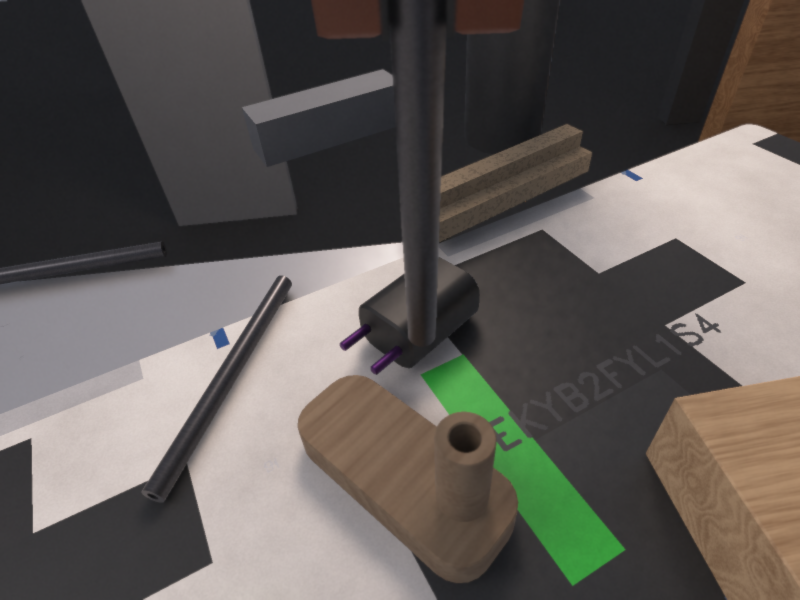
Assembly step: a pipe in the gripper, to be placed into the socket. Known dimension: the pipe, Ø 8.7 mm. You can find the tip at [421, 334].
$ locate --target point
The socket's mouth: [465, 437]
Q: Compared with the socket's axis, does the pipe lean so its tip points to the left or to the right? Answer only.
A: left

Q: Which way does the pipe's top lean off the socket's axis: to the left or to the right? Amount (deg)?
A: right, 2°

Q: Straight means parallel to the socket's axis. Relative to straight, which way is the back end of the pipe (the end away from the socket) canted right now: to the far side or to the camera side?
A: Camera side

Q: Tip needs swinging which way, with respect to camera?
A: Toward the camera.

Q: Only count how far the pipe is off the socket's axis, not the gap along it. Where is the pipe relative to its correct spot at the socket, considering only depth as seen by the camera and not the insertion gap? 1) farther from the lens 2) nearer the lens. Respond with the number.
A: 1

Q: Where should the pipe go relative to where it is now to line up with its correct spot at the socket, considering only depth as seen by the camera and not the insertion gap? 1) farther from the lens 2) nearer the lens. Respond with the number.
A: 2
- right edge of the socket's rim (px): [481, 437]
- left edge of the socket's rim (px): [448, 436]
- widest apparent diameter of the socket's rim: 33 px
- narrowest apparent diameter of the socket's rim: 29 px
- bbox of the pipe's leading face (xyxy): [408, 322, 435, 346]
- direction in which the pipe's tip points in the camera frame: [0.04, 0.53, 0.85]
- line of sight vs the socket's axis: 31°
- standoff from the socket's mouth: 6.7 mm
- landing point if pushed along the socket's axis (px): [422, 348]
